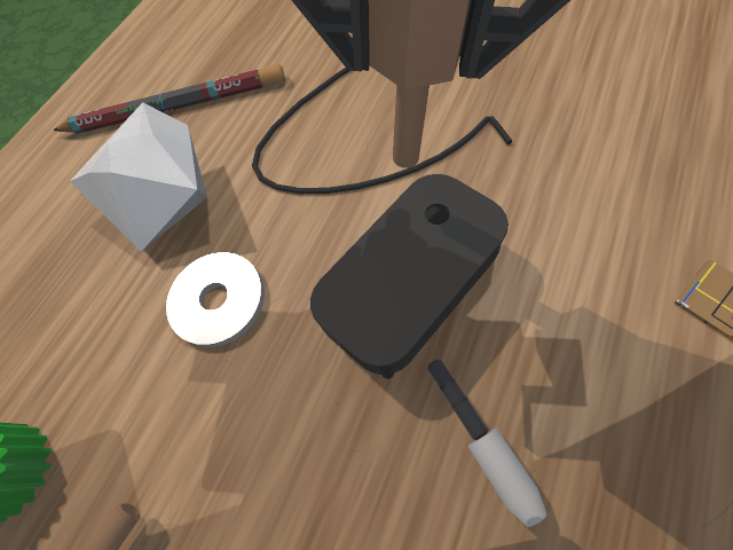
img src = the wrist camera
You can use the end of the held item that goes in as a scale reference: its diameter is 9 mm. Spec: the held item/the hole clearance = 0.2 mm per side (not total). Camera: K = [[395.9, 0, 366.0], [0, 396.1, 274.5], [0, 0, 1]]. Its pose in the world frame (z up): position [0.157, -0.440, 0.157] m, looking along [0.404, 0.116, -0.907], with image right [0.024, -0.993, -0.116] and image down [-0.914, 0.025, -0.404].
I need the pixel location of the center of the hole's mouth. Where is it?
(437, 213)
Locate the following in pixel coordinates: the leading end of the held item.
(405, 159)
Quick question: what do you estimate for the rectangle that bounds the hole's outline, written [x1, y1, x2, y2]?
[424, 203, 449, 224]
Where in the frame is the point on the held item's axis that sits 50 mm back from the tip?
(420, 10)
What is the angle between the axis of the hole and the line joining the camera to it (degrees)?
33°
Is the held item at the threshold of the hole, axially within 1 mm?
no
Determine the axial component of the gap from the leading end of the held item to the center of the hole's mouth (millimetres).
22.9 mm
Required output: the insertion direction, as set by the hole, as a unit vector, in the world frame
[0.00, 0.00, -1.00]
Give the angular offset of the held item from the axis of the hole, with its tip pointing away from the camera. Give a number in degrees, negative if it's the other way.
-1
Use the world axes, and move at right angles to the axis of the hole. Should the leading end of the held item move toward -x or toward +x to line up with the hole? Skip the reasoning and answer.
-x
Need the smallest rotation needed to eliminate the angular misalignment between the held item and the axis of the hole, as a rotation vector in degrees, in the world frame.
[-5, -1, 0]
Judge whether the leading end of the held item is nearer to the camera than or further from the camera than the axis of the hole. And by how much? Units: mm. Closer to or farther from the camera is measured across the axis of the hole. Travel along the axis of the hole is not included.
further, 7.1 mm
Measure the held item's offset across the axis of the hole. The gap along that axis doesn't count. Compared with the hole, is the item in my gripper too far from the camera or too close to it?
It's too far from the camera.
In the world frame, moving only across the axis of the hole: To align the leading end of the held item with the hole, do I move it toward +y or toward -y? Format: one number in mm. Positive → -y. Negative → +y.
11.4
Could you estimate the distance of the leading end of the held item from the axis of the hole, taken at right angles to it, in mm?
13.7 mm
